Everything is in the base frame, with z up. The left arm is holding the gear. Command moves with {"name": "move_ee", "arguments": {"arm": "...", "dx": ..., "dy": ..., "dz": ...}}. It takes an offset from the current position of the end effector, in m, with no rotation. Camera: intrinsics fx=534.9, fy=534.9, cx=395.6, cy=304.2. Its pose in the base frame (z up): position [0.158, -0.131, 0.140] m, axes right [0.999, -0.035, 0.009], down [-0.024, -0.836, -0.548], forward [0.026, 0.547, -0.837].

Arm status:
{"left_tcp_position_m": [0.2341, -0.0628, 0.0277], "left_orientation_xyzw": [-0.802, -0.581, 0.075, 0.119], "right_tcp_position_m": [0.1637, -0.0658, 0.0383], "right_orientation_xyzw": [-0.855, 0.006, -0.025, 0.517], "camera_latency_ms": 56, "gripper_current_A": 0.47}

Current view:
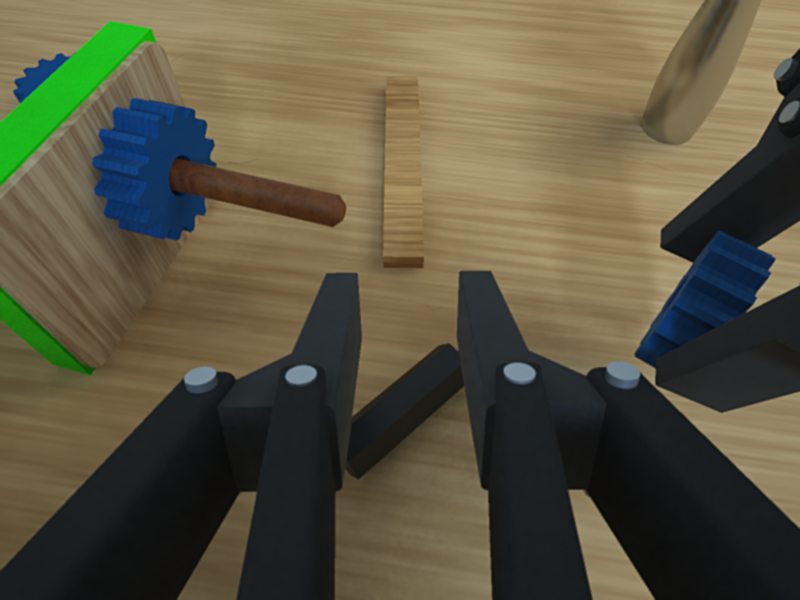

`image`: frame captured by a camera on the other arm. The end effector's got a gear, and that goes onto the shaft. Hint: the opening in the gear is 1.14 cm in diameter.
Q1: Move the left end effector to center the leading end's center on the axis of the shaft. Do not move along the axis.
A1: {"name": "move_ee", "arguments": {"arm": "left", "dx": -0.0007, "dy": -0.0022, "dz": 0.0053}}
